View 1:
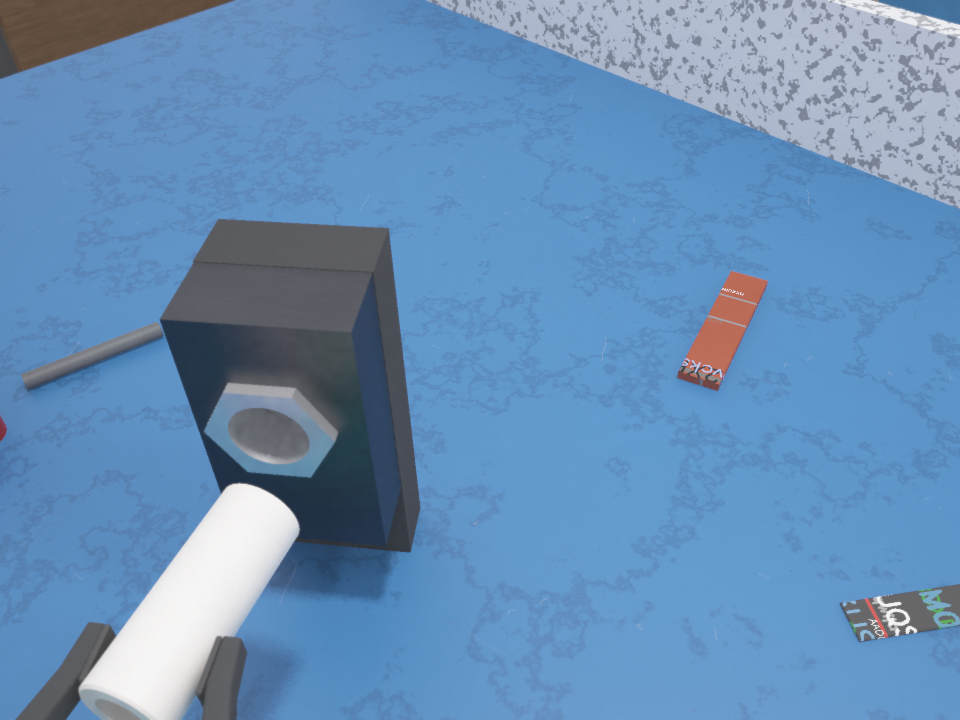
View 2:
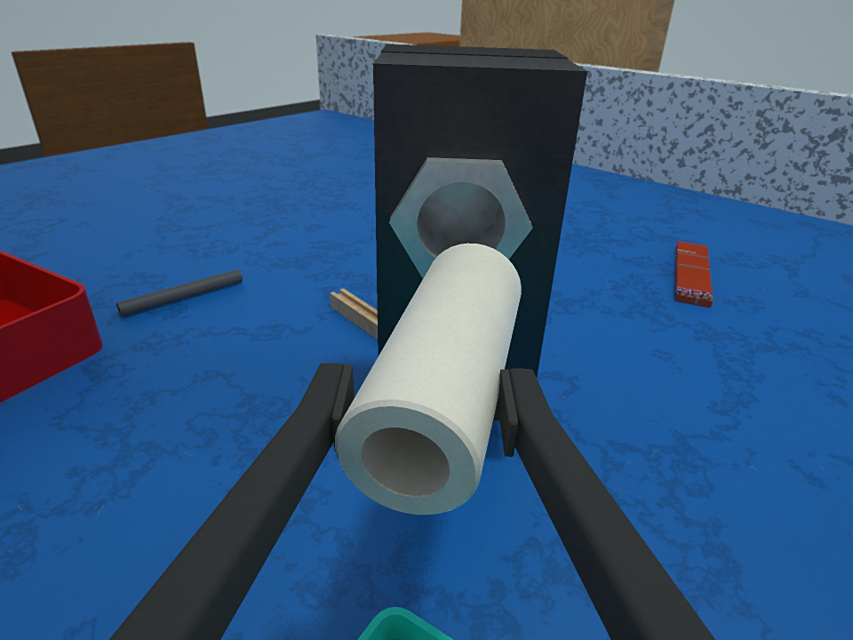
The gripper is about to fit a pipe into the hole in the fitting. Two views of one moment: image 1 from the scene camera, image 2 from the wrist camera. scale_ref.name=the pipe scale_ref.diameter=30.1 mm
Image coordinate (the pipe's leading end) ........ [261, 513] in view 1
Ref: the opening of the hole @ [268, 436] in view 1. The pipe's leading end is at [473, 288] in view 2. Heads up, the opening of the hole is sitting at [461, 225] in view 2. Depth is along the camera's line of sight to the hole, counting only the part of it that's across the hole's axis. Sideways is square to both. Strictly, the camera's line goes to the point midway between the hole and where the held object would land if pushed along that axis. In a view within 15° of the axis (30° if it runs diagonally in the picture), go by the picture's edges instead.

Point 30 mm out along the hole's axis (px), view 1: [242, 502]
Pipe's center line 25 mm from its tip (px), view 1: [222, 570]
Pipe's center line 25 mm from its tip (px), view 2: [457, 328]
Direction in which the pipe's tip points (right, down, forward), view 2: [0.24, -0.49, 0.84]
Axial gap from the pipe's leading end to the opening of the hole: 26.5 mm
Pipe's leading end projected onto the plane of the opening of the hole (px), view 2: [468, 253]
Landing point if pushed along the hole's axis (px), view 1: [282, 456]
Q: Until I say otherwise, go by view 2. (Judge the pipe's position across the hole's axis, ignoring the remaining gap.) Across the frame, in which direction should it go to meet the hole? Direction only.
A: left
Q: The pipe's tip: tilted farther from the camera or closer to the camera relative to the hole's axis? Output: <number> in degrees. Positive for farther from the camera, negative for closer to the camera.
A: 3
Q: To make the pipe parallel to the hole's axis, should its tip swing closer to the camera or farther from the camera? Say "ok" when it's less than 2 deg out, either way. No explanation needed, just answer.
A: Closer
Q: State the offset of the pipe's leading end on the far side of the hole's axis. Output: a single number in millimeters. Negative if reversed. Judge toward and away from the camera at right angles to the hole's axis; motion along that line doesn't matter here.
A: 10.7
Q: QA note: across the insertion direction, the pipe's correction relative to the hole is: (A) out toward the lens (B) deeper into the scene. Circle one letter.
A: A
